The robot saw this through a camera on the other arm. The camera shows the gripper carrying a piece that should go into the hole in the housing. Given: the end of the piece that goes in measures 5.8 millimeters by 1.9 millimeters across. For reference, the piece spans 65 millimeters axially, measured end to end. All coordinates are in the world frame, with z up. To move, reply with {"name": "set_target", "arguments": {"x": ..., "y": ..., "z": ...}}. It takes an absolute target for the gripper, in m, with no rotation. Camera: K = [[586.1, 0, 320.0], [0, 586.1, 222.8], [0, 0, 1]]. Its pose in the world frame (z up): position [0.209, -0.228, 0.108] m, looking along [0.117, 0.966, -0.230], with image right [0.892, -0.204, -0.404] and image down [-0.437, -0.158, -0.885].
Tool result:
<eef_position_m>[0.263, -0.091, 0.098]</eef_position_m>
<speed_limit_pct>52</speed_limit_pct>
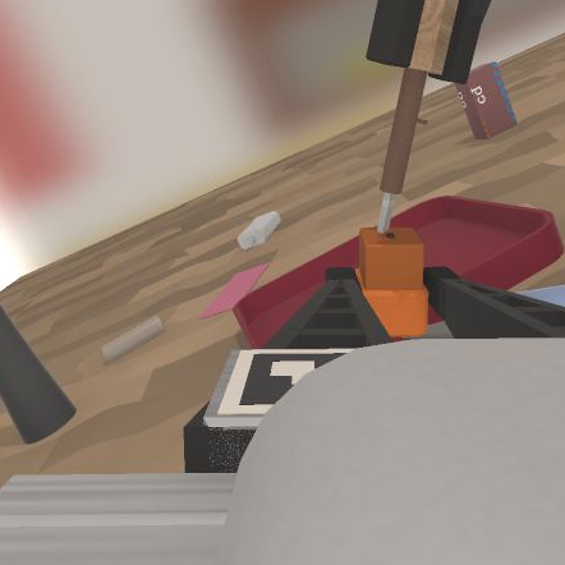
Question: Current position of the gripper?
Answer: [0.263, -0.091, 0.098]
